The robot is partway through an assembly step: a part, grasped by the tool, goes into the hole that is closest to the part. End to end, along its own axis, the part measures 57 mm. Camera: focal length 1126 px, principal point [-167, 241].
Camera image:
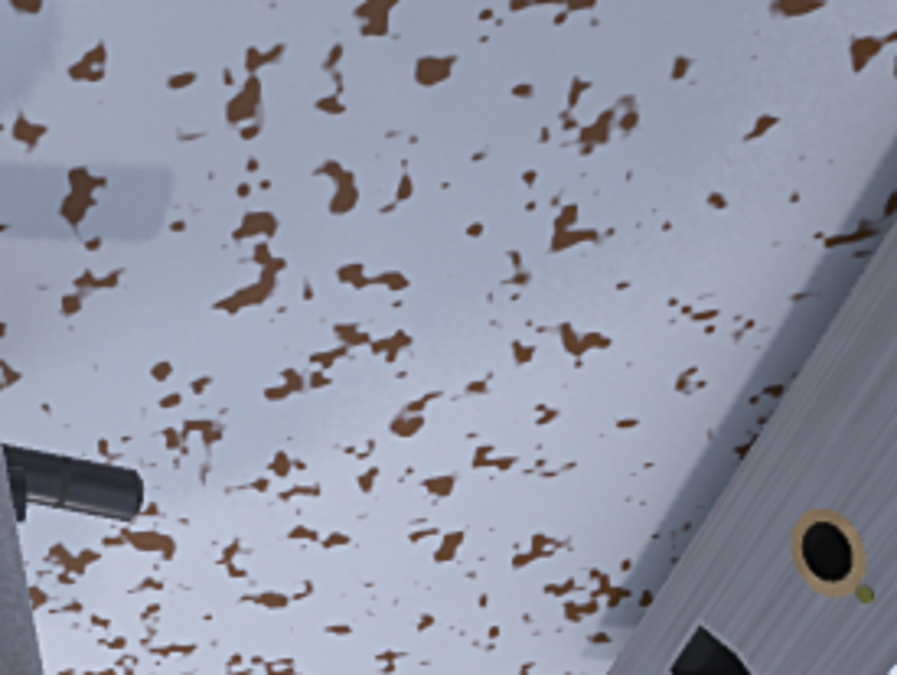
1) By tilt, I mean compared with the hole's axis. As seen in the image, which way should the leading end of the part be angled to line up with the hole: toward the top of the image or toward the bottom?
top
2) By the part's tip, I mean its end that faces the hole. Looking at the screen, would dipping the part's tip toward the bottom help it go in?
No
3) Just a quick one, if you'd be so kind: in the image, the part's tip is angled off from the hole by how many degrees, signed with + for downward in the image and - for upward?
+8°
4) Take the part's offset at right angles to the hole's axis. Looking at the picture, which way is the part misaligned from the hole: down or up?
Up
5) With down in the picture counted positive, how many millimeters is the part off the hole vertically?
-1.4 mm
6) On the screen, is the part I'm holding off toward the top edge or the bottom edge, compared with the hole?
top
